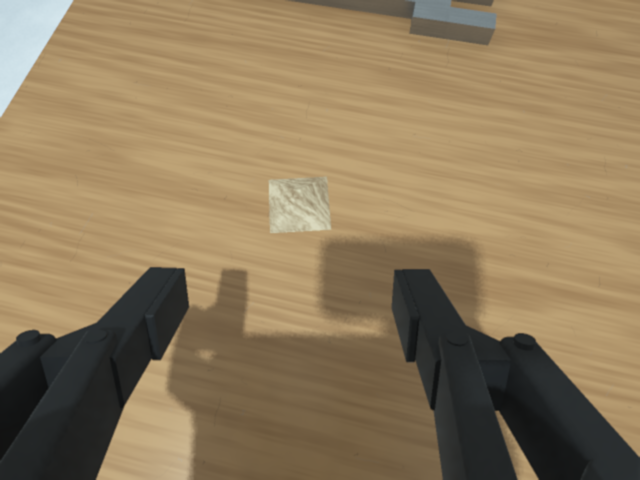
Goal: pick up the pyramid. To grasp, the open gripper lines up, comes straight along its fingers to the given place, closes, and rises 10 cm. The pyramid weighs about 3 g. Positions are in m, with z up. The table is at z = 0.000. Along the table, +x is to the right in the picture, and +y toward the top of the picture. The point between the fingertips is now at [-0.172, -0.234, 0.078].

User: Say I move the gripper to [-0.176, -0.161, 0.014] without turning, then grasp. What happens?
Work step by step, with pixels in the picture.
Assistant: Open fingertips: [231, 186] and [358, 187]
Their height above the table: 0.014 m
Way in: clear.
The fingers overlap it by 0.002 m from their tips.
They meet a corner or a slope.
That's too steep for friction to hold.
Answer: It slips out of the fingers as they lift.

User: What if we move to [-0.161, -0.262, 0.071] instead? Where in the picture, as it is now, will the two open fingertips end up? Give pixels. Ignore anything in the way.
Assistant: [219, 382] and [432, 383]

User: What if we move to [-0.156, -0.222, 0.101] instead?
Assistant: [227, 222] and [461, 223]

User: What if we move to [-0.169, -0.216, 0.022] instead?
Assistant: [233, 283] and [379, 284]

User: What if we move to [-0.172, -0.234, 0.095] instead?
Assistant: [170, 269] and [401, 270]

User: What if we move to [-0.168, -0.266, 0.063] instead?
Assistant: [202, 397] and [405, 399]

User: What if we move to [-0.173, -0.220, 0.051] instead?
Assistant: [209, 271] and [378, 273]

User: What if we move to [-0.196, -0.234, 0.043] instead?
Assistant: [150, 313] and [317, 314]

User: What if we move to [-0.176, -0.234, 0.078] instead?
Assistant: [175, 287] and [380, 288]
